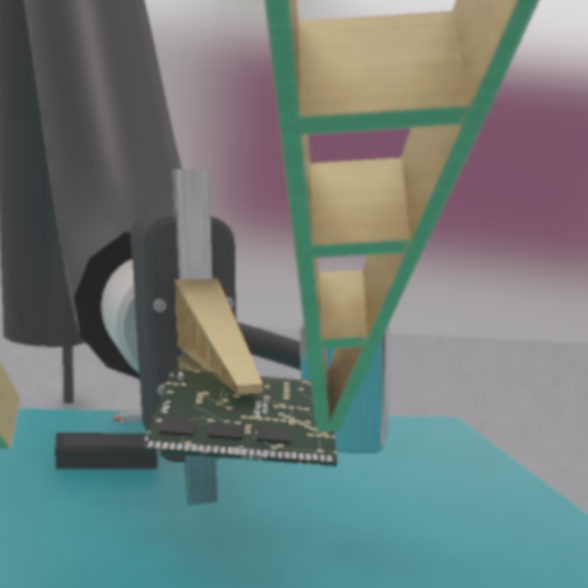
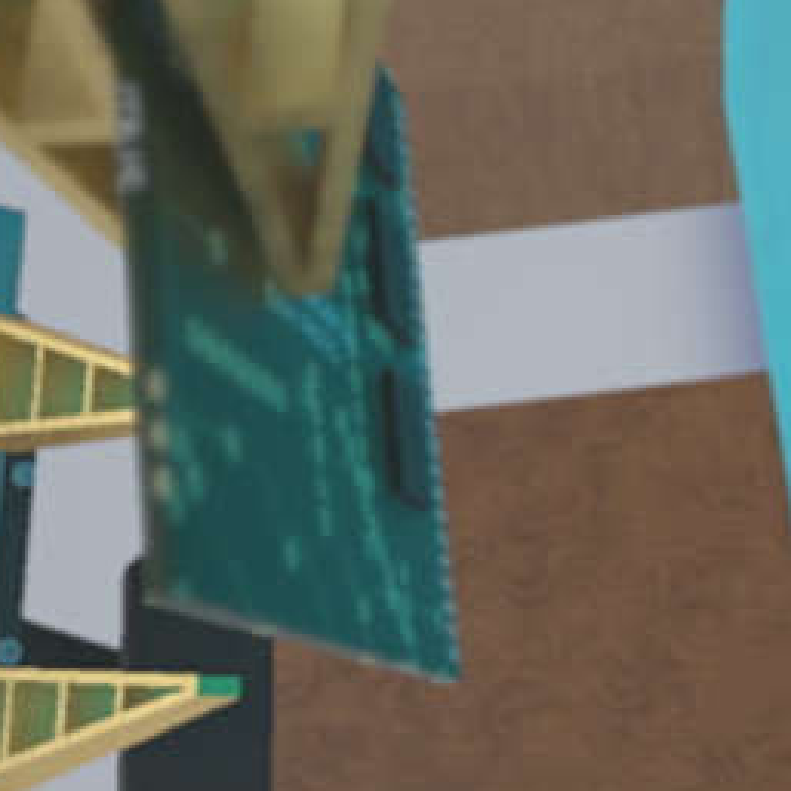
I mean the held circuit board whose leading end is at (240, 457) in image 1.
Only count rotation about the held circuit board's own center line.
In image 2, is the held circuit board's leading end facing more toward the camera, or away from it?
Away
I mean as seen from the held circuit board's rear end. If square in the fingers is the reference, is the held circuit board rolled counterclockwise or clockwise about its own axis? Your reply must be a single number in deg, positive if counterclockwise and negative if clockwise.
+4.2
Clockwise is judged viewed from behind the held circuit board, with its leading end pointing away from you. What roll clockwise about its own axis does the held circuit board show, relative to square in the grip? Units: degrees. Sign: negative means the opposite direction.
-4.2
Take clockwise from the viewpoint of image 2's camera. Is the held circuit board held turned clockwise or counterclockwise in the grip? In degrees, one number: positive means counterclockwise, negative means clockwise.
+4.2
